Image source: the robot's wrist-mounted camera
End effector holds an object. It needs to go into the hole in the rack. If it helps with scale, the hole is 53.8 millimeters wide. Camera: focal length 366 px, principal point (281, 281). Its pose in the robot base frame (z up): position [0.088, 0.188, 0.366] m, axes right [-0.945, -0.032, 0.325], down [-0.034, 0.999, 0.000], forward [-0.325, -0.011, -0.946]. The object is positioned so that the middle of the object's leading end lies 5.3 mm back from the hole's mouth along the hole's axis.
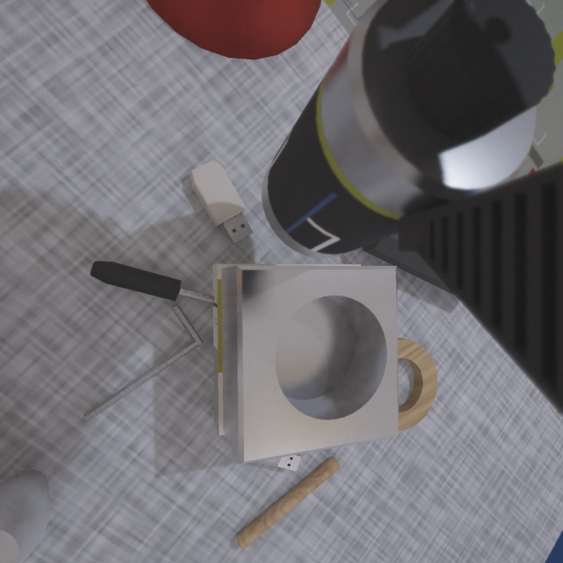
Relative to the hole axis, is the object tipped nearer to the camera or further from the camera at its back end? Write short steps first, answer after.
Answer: Leading end at (317, 201)
50 mm back along its center line: (385, 144)
If it were straight, that would be at (392, 164)
The difference has a component of 6.2 px nearer to the camera
At about 3.06 px/mm, that's 6.2 / 3.06 = 2.0 mm
Its back end leans asin(2.0 / 50) = 2° that way, so its leading end points further from the camera
Answer: nearer
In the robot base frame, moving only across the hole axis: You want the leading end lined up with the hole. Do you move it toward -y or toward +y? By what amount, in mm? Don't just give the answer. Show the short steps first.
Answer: Move toward the bottom of the picture ≈ 65.8 mm, along [-0.03, 1.00, 0.00]
Move further from the camera ≈ 10.3 mm, along [-1.00, -0.03, 0.00]
y: 65.8 × 1.0 + 10.3 × -0.03 = 65.5 mm
Answer: +y, 65.5 mm
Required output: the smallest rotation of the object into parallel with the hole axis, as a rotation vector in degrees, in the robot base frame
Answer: [-6, -3, 0]
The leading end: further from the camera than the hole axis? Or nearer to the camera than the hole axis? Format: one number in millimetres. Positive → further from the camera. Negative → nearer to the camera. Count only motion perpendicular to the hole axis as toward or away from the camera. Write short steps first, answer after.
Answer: Leading end at (317, 201), hole at (334, 357)
Gap along the axis ≈ 5.3 mm
Pushed straight in, it lands at (312, 203)
Its miss has a component of 21.8 px nearer to the camera
Scale that way ≈ 2.12 px/mm
Offset = 21.8 / 2.12 = 10.3 mm
Answer: -10.3
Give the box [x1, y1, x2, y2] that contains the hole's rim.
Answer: [275, 295, 386, 419]
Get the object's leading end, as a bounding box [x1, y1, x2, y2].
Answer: [265, 149, 365, 254]
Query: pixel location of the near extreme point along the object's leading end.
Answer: (265, 197)
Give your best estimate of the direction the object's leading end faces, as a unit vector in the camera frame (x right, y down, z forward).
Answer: [-0.28, 0.11, 0.95]
